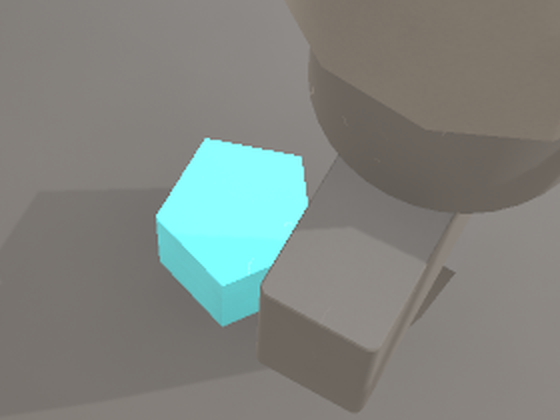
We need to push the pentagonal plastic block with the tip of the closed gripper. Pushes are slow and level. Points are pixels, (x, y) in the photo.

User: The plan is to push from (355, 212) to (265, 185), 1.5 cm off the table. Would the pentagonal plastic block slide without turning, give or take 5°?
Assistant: No
